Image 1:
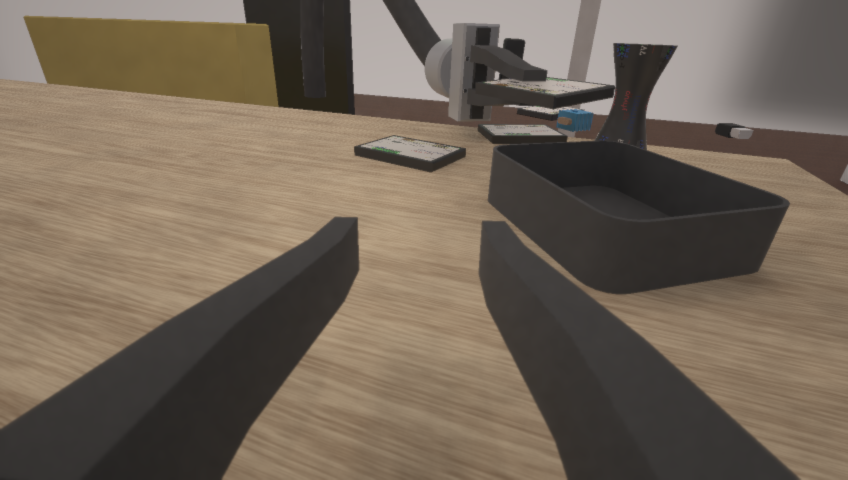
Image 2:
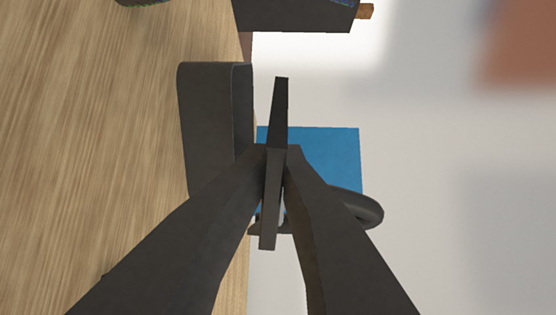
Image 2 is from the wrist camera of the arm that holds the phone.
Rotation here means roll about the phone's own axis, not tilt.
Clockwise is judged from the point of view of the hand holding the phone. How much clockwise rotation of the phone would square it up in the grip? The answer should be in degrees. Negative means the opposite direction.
-4
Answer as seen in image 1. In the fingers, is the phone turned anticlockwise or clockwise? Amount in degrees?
4 deg anticlockwise
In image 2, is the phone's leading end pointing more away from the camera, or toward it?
Away
